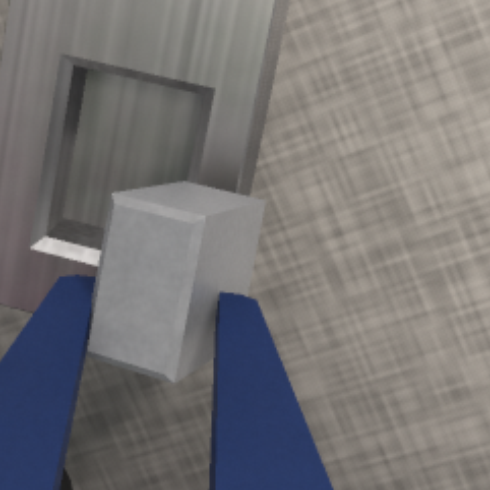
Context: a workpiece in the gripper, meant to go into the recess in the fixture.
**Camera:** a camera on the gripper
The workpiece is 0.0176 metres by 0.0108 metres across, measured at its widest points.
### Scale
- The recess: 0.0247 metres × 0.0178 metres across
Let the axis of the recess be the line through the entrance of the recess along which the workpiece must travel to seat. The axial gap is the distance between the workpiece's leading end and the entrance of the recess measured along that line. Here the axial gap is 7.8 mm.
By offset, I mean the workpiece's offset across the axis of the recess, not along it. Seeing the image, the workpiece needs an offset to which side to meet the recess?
The left
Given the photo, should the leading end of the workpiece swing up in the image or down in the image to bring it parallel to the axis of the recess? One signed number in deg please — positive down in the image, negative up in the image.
-13
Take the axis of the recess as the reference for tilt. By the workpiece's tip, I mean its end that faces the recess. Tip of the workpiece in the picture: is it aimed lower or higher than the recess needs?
lower
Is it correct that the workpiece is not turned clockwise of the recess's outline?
Yes
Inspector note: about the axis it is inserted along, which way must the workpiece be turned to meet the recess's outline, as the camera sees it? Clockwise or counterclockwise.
clockwise
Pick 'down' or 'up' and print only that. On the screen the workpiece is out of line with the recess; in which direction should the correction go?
up
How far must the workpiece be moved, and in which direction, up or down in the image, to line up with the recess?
8 mm up
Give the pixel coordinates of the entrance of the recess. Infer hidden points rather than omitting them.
(119, 171)
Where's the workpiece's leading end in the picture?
(213, 259)
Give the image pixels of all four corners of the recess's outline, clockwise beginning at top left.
(70, 67), (201, 97), (167, 272), (41, 240)
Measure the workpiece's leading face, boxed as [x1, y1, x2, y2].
[168, 189, 259, 331]
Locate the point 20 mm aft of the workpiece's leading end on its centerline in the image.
(155, 282)
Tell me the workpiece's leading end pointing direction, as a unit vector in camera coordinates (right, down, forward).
[0.35, 0.05, 0.93]
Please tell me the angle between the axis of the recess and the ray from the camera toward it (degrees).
22 degrees
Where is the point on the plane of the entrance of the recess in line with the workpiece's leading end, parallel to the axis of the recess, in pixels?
(223, 238)
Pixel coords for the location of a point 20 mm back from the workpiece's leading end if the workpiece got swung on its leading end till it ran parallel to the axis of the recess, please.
(181, 326)
